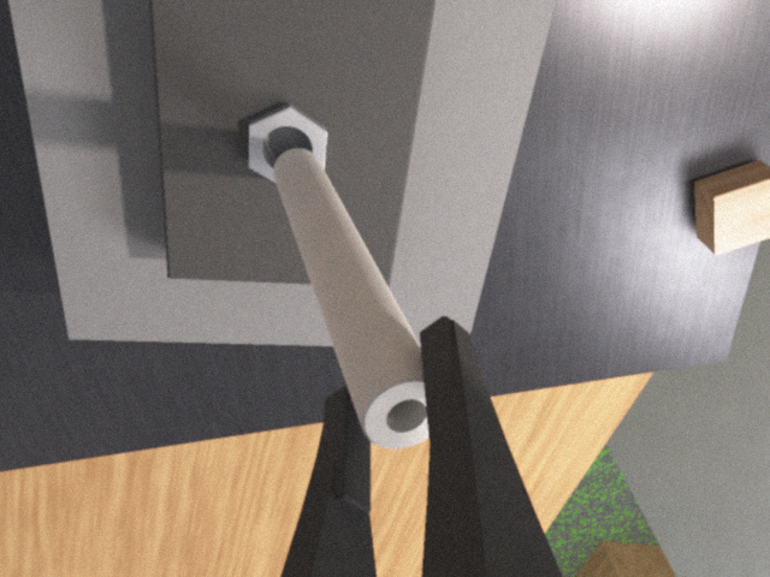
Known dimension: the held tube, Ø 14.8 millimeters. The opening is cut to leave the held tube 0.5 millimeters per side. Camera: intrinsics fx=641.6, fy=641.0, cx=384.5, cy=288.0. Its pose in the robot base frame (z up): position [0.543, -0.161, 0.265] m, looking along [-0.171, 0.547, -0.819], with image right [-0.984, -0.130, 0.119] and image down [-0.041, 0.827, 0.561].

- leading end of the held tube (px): (297, 171)
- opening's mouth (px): (287, 150)
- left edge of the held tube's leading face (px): (273, 172)
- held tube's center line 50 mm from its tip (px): (328, 241)
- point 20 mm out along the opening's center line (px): (287, 176)

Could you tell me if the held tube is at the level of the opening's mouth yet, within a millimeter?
no
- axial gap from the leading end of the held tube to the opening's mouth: 7.2 mm
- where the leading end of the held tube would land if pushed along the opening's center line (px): (297, 162)

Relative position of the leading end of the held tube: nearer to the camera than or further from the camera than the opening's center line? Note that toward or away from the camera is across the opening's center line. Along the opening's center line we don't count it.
further

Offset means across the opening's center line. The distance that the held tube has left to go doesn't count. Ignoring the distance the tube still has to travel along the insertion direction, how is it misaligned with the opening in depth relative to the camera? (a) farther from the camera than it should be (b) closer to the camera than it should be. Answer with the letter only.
a

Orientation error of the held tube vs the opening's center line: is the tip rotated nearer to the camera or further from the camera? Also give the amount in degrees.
further, 4°

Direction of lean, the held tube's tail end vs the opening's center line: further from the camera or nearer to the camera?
nearer

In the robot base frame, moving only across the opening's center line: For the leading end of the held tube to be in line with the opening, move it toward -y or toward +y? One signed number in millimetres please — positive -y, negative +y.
3.8

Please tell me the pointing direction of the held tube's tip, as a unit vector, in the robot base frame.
[0.14, 0.08, -0.99]

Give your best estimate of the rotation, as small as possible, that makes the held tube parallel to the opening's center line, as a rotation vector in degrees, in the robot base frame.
[-4, 8, 0]

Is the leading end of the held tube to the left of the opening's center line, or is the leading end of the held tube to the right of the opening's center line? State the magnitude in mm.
right, 3.0 mm

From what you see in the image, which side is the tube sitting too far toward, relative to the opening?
The right

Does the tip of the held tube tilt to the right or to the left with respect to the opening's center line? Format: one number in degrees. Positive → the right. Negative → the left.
-8

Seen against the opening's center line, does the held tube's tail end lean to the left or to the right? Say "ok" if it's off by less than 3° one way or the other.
right

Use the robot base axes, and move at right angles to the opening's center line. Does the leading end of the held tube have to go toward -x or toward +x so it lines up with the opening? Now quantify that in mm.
+x, 3.2 mm
